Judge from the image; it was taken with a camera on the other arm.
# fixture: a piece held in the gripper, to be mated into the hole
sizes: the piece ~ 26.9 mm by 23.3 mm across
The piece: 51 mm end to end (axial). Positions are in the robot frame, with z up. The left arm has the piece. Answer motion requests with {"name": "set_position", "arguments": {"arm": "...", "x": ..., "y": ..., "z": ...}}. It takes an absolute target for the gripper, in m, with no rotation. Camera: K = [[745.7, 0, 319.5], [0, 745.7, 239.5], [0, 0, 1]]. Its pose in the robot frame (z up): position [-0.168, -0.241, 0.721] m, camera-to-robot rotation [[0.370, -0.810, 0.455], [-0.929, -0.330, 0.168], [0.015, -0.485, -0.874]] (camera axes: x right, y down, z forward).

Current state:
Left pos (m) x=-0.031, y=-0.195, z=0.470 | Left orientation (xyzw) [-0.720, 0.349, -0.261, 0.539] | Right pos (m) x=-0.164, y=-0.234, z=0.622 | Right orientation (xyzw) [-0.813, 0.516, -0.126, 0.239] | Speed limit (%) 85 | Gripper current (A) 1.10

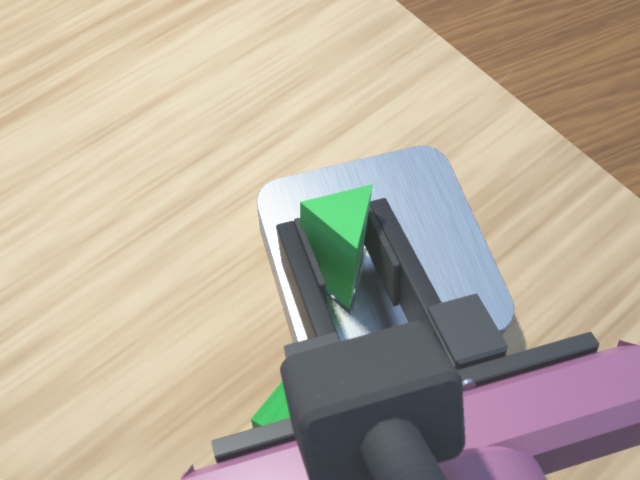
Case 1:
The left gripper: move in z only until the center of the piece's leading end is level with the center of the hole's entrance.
{"name": "set_position", "arguments": {"arm": "left", "x": -0.031, "y": -0.195, "z": 0.470}}

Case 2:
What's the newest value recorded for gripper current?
1.10 A
